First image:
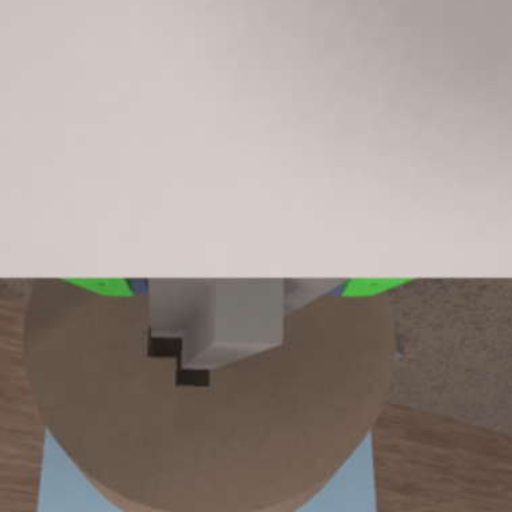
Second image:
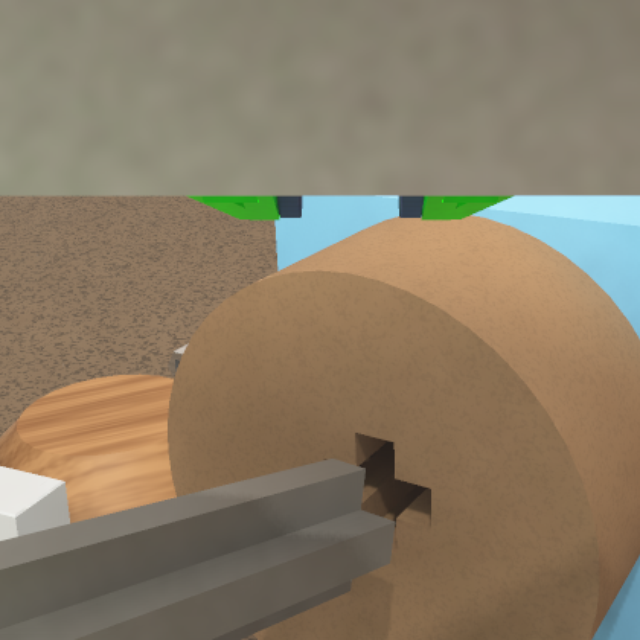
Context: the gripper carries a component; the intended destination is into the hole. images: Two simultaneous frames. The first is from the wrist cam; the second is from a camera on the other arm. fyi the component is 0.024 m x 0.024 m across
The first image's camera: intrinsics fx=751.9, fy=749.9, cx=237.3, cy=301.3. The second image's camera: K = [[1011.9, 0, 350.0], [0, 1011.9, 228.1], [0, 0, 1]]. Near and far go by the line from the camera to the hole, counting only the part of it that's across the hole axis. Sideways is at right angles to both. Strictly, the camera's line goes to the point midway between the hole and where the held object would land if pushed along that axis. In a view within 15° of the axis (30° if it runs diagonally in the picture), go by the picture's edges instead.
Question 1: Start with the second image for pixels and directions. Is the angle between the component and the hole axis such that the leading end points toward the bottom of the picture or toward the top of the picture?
Down
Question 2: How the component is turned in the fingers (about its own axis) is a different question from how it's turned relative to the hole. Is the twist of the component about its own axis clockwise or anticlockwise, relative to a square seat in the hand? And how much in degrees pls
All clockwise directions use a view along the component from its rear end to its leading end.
Clockwise, 1 degree
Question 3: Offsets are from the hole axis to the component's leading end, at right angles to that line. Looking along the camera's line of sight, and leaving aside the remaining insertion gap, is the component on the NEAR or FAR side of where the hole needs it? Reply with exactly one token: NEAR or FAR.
FAR
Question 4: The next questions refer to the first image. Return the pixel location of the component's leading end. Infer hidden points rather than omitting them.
(198, 323)
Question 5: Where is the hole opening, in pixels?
(193, 342)
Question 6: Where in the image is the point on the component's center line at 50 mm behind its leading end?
(212, 300)
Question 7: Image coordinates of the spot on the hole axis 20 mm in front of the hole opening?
(192, 314)
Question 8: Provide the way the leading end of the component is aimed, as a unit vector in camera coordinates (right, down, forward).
[-0.11, 0.12, 0.99]
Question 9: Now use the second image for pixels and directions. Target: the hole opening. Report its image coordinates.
(376, 493)
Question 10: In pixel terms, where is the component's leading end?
(341, 524)
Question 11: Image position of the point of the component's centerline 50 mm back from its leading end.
(152, 588)
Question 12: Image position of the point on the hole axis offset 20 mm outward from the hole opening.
(322, 542)
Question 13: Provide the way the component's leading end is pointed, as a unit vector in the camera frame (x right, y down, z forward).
[0.58, 0.04, 0.82]
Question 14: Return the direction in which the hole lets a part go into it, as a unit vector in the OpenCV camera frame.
[0.52, -0.25, 0.81]
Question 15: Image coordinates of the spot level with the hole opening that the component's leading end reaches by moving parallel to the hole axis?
(370, 497)
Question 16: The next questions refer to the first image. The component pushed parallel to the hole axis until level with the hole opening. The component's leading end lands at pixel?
(198, 337)
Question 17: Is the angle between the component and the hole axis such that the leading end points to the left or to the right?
Left
